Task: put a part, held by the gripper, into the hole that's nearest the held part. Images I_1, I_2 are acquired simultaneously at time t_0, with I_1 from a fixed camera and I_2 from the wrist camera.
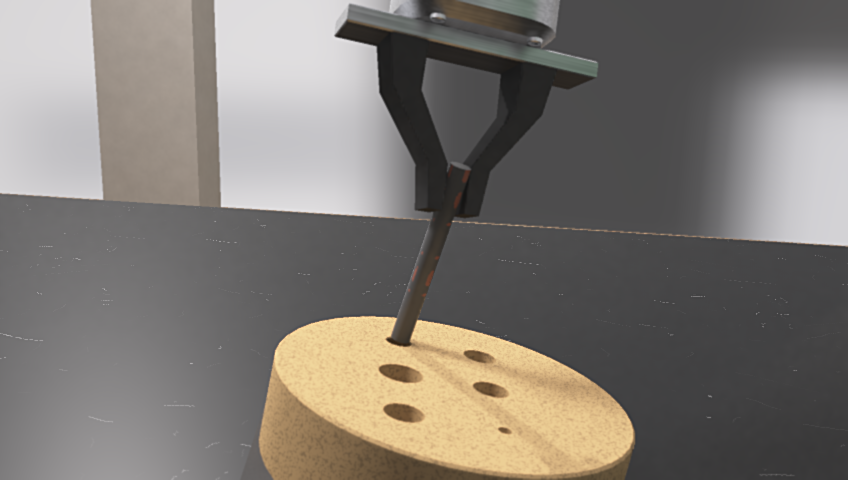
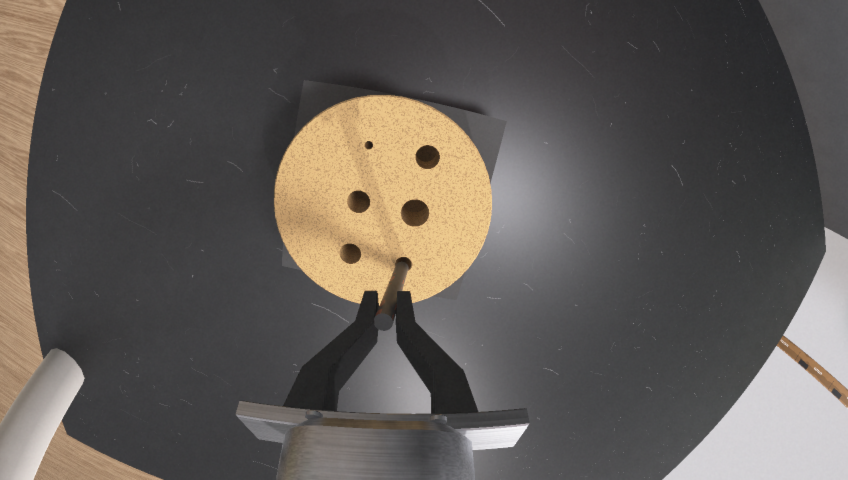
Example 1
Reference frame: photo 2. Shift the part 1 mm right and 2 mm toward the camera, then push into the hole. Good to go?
Not yet. Tilt the part's tail end 5 degrees right and 8 degrees away from the camera, pivoting on its tip. Then make that move, and slide it straight in.
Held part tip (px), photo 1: (400, 338)
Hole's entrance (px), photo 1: (398, 341)
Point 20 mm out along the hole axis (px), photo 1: (410, 288)
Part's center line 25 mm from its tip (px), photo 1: (422, 276)
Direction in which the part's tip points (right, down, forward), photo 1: [-0.31, 0.90, 0.31]
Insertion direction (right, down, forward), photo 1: [-0.21, 0.96, 0.20]
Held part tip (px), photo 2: (401, 268)
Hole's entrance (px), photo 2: (403, 264)
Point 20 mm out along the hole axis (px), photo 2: (402, 281)
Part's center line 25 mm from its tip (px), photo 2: (396, 283)
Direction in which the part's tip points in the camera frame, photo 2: [0.05, -0.23, 0.97]
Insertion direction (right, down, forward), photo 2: [-0.02, -0.36, 0.93]
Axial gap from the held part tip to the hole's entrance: 1 mm
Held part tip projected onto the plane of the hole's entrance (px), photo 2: (401, 267)
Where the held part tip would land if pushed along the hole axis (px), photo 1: (400, 339)

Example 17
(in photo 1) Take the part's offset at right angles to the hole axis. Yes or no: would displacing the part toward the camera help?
Yes

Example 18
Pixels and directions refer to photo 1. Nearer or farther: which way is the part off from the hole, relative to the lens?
Farther
